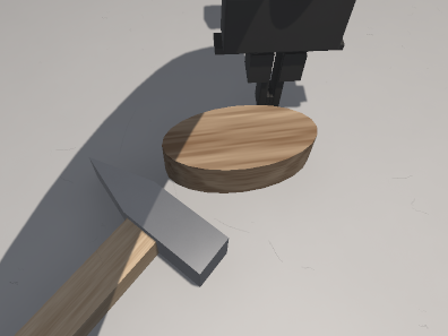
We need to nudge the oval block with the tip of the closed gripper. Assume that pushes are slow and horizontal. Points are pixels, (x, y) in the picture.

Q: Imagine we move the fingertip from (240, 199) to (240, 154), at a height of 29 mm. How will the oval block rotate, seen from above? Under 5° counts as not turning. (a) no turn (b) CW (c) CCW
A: a
